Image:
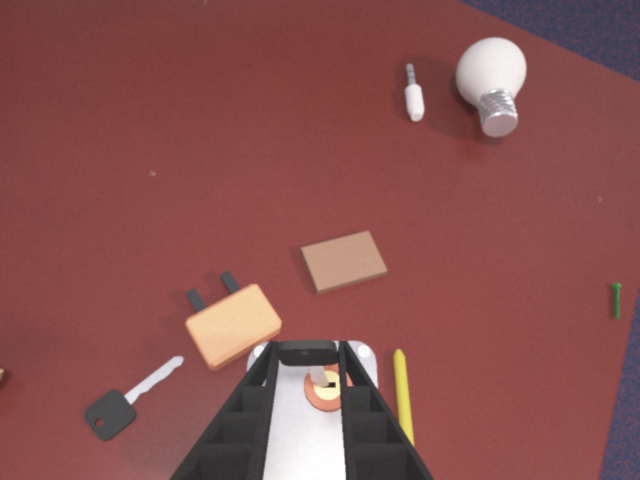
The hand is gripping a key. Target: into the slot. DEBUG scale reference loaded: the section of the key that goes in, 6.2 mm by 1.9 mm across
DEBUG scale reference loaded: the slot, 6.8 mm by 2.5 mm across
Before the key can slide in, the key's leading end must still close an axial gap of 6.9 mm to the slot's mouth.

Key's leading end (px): [321, 384]
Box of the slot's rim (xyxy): [320, 382, 336, 388]
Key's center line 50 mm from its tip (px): [305, 348]
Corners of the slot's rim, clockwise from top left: [320, 382], [336, 382], [336, 388], [320, 388]
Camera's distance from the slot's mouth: 21.4 cm
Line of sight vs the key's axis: 15°
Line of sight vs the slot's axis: 14°
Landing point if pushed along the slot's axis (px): [322, 388]

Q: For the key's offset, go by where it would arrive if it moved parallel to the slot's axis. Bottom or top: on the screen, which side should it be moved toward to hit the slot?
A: top

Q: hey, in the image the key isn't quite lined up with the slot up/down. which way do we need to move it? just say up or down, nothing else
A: up

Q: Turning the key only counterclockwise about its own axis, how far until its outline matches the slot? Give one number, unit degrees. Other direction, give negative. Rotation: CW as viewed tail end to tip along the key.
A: 0

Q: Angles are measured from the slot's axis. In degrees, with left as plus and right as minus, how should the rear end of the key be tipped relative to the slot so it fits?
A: -4°

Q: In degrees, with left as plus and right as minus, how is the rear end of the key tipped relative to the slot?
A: +4°

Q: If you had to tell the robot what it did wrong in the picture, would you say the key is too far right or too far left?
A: I'd say it's too far left.

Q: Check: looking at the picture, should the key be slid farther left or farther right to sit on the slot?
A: Farther right
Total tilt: 4°
